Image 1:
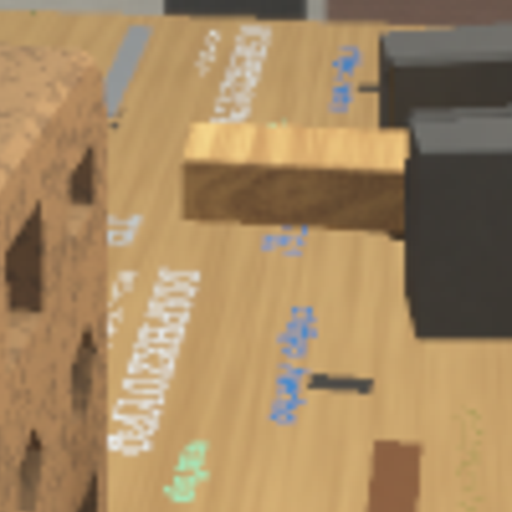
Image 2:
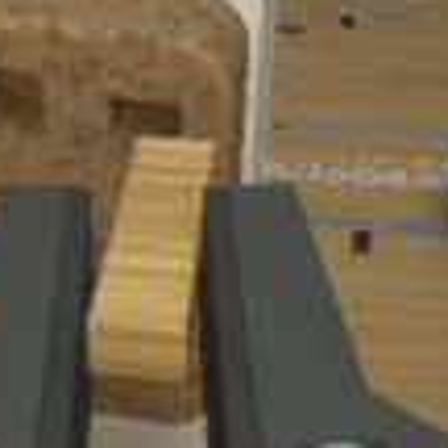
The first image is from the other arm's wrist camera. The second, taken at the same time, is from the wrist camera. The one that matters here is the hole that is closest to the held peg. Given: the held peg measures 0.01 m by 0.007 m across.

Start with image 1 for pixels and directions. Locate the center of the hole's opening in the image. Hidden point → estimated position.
(81, 193)

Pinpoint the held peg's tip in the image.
(188, 170)

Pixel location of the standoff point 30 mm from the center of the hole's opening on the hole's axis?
(394, 222)

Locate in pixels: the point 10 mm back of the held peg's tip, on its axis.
(291, 175)

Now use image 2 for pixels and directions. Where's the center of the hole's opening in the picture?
(145, 123)

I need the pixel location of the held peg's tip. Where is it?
(174, 161)

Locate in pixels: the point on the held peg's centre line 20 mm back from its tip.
(154, 262)

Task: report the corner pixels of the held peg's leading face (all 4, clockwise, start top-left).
(135, 135), (214, 141), (213, 186), (136, 181)

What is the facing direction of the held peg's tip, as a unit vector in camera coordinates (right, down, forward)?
[0.14, -0.43, 0.89]

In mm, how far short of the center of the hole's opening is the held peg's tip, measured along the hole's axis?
9.4 mm

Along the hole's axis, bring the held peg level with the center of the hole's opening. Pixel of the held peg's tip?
(188, 123)

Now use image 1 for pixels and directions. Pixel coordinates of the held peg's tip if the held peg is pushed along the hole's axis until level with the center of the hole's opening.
(96, 162)

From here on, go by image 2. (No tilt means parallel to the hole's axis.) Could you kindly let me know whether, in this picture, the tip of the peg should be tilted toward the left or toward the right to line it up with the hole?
The tip should be tilted toward the right.

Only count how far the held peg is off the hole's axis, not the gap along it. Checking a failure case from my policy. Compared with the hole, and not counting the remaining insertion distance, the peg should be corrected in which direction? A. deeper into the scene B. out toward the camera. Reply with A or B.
A

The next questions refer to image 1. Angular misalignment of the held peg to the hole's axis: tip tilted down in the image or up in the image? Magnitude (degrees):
2° down

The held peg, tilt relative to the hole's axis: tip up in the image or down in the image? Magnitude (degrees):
2° down

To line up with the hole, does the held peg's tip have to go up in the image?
No

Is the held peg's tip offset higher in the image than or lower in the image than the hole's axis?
Higher
